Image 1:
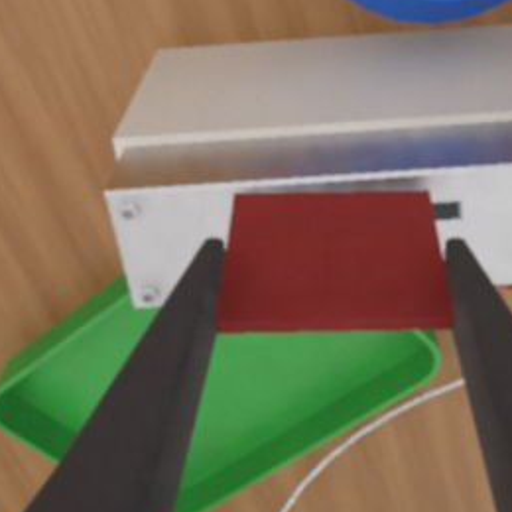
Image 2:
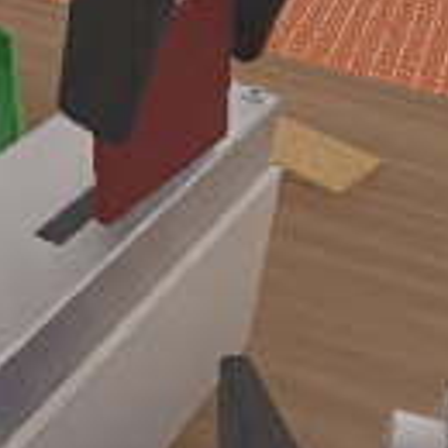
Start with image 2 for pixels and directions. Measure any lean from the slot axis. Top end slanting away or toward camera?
away
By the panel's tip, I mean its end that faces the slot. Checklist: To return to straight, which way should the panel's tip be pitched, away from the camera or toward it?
The tip should be pitched 3° away from the camera.
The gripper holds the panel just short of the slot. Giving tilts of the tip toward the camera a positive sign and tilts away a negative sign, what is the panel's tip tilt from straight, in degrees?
+3°
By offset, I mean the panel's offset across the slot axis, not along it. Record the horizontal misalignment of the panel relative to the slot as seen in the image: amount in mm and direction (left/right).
10.8 mm right
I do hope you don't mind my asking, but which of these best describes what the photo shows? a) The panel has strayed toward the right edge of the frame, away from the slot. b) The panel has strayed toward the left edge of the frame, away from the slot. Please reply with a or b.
a
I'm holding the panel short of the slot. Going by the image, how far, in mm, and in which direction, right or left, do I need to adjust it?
10.8 mm, left
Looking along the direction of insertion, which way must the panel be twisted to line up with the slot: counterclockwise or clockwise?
counterclockwise
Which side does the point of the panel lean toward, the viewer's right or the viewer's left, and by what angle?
The viewer's right, 6°
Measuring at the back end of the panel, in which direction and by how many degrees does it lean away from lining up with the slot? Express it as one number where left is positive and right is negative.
+6°
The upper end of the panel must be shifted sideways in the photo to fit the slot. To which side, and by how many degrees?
Right, 6°
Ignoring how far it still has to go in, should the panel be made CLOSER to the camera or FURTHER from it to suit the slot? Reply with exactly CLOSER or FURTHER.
CLOSER
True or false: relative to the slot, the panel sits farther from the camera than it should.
True
